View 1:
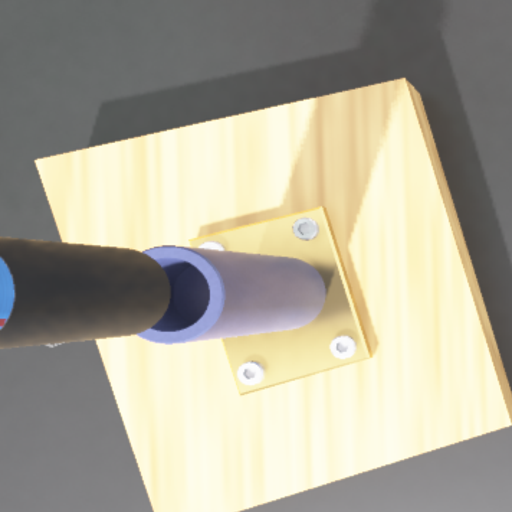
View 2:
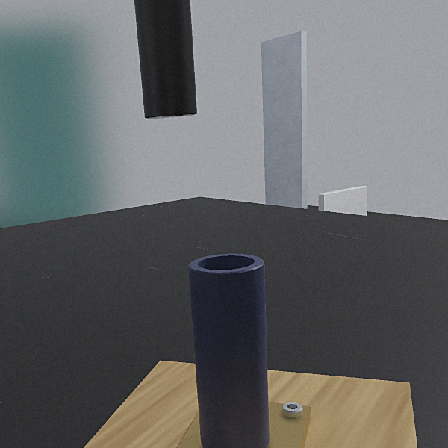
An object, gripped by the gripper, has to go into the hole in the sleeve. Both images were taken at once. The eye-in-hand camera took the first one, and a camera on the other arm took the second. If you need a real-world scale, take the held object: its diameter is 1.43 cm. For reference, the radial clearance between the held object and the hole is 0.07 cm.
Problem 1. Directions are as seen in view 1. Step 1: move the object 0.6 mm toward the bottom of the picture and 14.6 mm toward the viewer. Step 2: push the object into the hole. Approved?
No. That move goes the wrong way. Shift the object 0.6 mm toward the bottom of the picture and 14.6 mm away from the viewer. Then slide it straight in.

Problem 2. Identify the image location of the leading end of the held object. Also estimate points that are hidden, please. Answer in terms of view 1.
(121, 292)

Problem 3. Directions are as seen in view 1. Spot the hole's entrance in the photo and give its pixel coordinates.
(168, 294)

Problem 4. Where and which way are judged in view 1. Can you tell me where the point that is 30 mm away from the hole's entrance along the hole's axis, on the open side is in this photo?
(61, 296)

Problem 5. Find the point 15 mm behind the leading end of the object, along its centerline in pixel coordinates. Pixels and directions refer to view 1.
(49, 292)

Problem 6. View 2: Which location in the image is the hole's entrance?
(225, 262)

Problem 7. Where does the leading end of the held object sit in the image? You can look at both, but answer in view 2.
(171, 117)

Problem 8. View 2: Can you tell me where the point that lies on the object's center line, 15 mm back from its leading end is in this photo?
(166, 57)

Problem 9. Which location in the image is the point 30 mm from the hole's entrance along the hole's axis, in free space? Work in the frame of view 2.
(220, 151)

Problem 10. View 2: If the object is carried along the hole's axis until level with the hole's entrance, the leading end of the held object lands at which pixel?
(181, 258)

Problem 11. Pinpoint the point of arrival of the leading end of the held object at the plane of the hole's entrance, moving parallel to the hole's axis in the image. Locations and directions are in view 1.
(245, 291)
